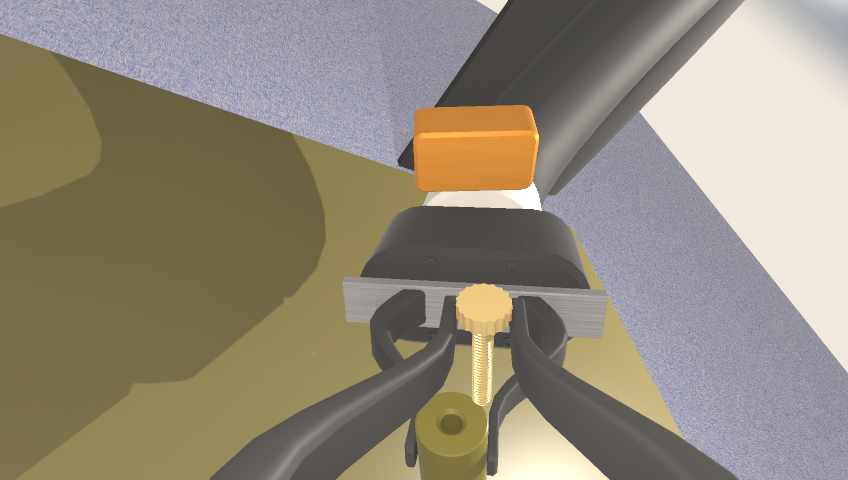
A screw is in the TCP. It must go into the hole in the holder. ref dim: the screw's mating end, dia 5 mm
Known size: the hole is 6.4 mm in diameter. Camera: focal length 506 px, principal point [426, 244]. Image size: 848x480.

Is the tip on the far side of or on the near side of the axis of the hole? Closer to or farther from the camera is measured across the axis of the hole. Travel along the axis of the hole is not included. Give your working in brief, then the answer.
Tip at [481, 398], hole at [451, 421]
Gap along the axis ≈ 15.8 mm
Pushed straight in, it lands at [480, 434]
Its miss has a component of 11.8 px to the near side
Scale that way ≈ 3.26 px/mm
Offset = 11.8 / 3.26 = 3.6 mm
Answer: near side
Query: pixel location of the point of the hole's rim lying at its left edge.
[440, 421]
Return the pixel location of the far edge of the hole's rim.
[451, 411]
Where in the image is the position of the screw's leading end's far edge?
[481, 390]
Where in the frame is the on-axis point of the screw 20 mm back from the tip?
[482, 343]
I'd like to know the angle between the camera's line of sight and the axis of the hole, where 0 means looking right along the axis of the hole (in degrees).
34
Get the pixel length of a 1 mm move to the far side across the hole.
3.2
